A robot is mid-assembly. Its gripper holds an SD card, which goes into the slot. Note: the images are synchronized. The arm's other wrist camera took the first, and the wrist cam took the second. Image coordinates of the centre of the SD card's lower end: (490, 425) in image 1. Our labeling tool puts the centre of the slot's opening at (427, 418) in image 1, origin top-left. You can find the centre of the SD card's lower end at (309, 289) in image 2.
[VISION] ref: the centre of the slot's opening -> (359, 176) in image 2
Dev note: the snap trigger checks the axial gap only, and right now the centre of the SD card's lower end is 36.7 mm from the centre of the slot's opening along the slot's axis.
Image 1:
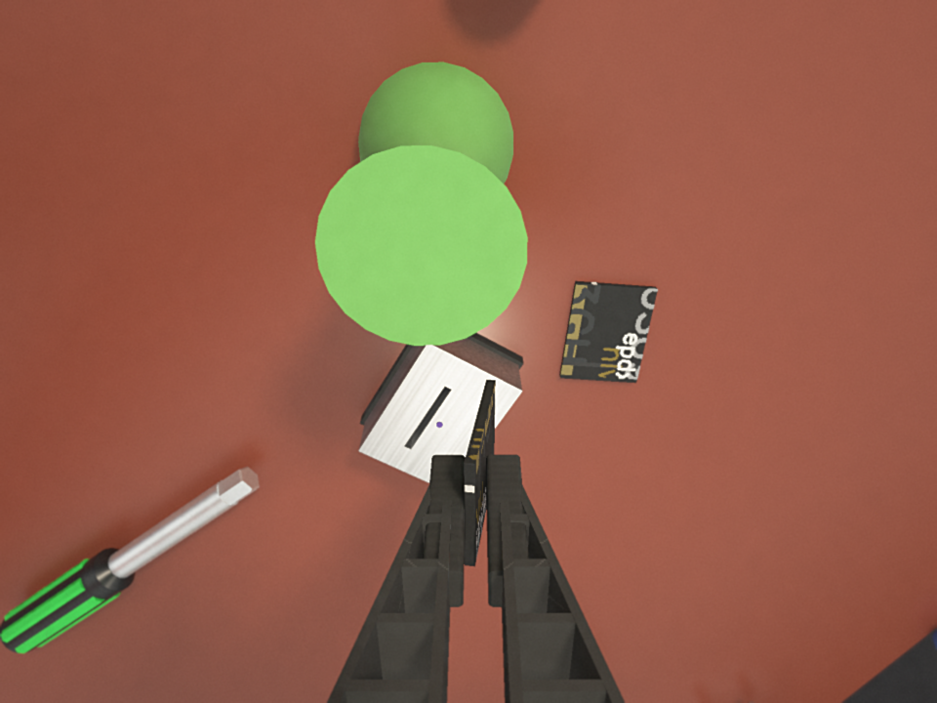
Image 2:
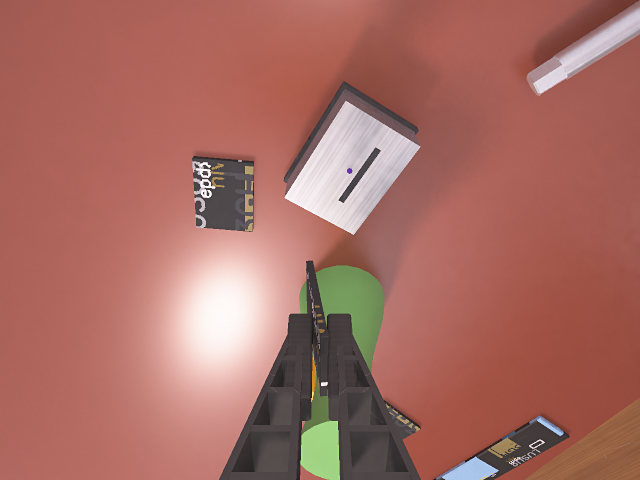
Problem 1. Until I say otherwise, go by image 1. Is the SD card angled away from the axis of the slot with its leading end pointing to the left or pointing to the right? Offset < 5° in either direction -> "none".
right
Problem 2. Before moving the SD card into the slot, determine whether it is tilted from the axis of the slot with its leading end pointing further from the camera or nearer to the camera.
further
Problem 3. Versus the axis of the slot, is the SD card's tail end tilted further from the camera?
no
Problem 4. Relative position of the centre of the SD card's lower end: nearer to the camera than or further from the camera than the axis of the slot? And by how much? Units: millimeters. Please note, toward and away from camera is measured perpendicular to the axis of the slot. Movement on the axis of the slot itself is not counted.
nearer, 23.3 mm
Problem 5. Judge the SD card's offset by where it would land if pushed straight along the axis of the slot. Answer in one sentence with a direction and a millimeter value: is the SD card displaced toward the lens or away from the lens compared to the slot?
It is displaced 23.3 mm toward the lens.
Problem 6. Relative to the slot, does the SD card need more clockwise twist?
Yes.
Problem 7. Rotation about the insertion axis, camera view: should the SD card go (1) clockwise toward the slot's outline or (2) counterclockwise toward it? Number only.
1
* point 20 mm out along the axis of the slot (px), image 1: (424, 461)
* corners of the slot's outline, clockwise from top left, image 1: (444, 385), (452, 389), (411, 449), (403, 446)
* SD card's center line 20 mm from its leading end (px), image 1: (478, 478)
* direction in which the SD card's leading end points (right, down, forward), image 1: [0.14, -0.43, 0.89]
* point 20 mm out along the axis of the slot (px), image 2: (361, 202)
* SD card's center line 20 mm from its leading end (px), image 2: (318, 335)
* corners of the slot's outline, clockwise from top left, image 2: (375, 147), (381, 150), (343, 203), (338, 200)
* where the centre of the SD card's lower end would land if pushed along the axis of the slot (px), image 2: (313, 230)
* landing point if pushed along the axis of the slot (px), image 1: (485, 348)
